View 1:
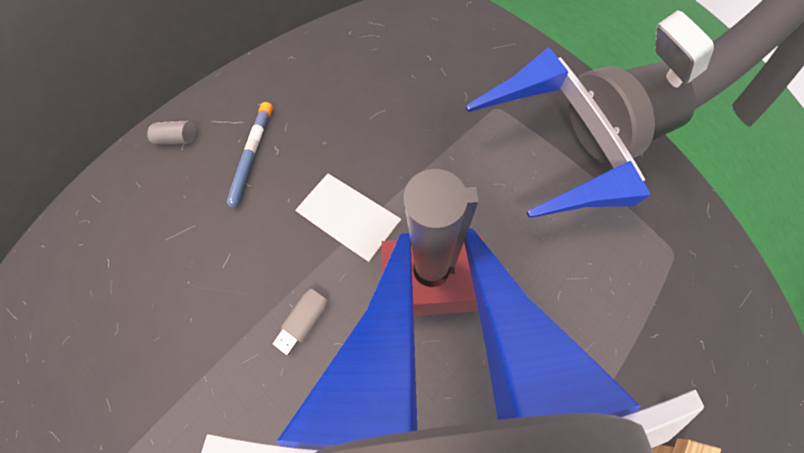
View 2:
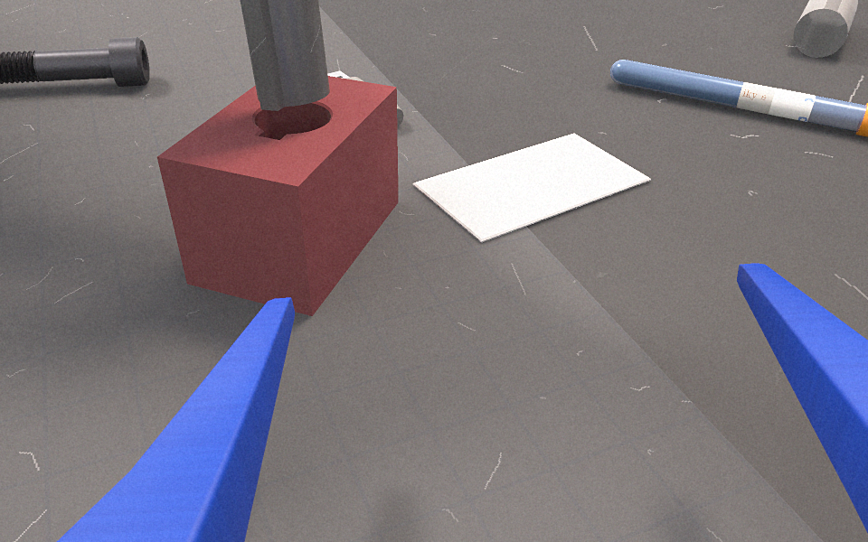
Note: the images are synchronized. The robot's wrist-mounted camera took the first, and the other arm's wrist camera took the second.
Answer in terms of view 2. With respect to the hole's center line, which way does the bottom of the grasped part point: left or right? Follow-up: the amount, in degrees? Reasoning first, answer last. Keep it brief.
Bottom at (293, 94)
20 mm back along its center line: (281, 13)
If it were straight, that would be at (285, 15)
The difference has a component of 3.8 px left
At about 4.23 px/mm, that's 3.8 / 4.23 = 0.9 mm
Its rear end leans asin(0.9 / 20) = 3° that way, so its bottom points right
=> right, 3°
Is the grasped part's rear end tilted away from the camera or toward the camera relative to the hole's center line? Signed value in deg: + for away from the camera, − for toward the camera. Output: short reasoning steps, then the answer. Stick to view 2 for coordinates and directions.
Bottom at (293, 94)
20 mm back along its center line: (281, 13)
If it were straight, that would be at (285, 15)
The difference has a component of 2.9 px away from the camera
At about 1.37 px/mm, that's 2.9 / 1.37 = 2.1 mm
Its rear end leans asin(2.1 / 20) = 6° that way, so its bottom points toward the camera
=> +6
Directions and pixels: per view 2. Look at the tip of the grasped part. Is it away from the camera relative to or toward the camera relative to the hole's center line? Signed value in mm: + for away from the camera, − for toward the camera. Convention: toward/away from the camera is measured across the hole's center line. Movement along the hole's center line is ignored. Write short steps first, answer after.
View 2: bottom at (293, 94), hole at (292, 115)
View 1: bottom at (432, 264), hole at (431, 269)
Let g be the gap along the axis, d the offset away from view 2's camera, and s the offset to the right in view 2
s ≈ 0.9 mm
In view 2 it looks 5.3 mm out along the axis: 0.9 g + 0.43 d = 5.3
In view 1 it looks 2.8 mm out along the axis: 0.3 g - 0.71 d + 0.63 s = 2.8
Solving: g = 6.1 mm, d = -0.5 mm
=> -0.5
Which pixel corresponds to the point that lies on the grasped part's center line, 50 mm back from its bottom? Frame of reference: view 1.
(433, 236)
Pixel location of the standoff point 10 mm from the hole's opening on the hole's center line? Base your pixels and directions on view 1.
(432, 263)
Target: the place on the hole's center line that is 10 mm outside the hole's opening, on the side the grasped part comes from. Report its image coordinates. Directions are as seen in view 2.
(288, 79)
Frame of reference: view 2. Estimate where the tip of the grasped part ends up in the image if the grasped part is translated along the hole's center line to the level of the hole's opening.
(296, 116)
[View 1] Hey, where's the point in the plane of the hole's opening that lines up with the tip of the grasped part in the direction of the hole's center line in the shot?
(431, 267)
